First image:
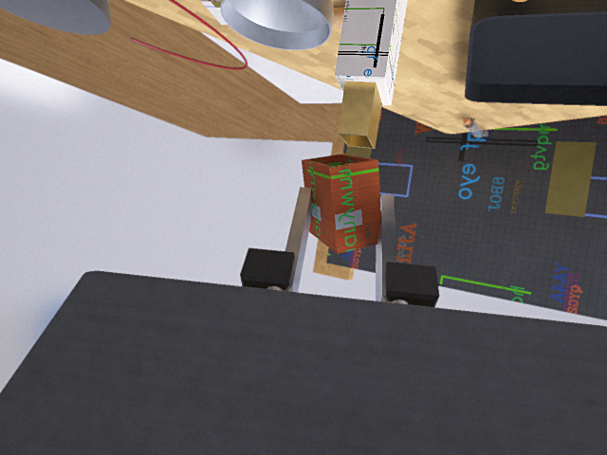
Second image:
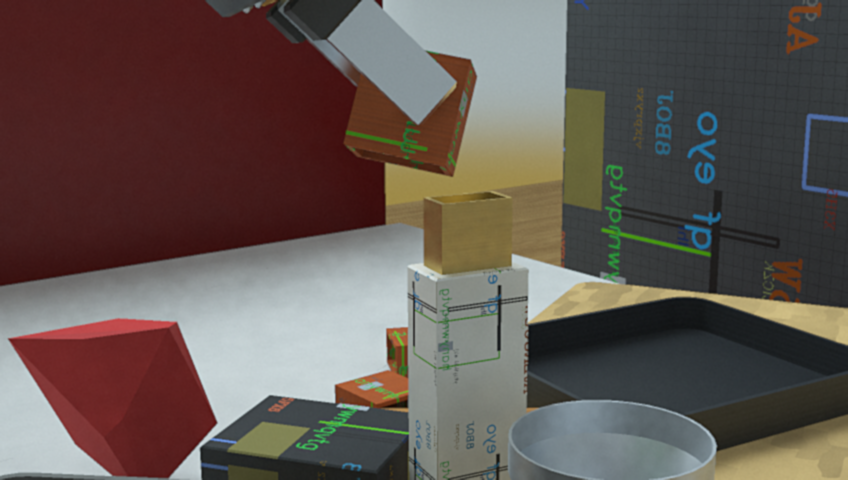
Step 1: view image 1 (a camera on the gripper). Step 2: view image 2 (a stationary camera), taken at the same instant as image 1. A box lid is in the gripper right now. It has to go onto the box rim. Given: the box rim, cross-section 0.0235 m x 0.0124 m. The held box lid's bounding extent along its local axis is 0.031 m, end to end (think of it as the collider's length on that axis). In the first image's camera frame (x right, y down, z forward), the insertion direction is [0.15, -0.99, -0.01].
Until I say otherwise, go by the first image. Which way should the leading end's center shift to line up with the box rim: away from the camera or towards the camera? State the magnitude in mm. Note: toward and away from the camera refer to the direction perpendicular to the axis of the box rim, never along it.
22.1 mm away

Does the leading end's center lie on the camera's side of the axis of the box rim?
Yes

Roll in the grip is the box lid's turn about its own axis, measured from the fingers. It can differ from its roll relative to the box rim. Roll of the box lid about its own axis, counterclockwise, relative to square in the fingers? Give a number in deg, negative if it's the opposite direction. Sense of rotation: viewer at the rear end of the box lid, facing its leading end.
-26

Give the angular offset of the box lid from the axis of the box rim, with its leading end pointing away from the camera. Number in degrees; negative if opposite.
-18

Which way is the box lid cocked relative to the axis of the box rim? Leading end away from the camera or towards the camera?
Towards

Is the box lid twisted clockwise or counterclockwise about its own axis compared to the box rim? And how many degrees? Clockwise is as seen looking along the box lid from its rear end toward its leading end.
36° clockwise

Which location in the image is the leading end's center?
(336, 159)

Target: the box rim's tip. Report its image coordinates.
(357, 141)

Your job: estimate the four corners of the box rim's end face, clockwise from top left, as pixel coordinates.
(337, 132), (367, 135), (374, 148), (348, 146)

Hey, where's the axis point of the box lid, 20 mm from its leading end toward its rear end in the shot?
(341, 211)

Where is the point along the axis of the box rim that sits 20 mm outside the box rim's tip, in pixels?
(350, 187)

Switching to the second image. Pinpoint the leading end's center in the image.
(399, 161)

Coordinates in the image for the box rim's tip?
(467, 197)

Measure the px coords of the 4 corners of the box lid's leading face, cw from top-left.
(343, 144), (445, 166), (453, 177), (356, 156)

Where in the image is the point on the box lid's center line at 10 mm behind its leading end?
(407, 127)

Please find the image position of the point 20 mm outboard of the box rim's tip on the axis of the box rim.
(468, 130)

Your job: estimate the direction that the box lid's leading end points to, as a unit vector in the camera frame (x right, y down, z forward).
[-0.23, 0.97, -0.08]

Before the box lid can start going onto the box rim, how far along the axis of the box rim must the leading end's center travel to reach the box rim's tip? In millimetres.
12.8 mm

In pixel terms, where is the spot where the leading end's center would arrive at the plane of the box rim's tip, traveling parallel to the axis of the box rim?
(399, 205)

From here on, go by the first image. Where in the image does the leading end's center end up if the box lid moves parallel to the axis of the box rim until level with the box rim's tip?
(342, 125)

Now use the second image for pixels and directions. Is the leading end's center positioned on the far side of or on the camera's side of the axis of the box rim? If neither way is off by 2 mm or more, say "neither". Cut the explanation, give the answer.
Camera's side

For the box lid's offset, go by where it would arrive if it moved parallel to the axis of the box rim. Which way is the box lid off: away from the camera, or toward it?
toward
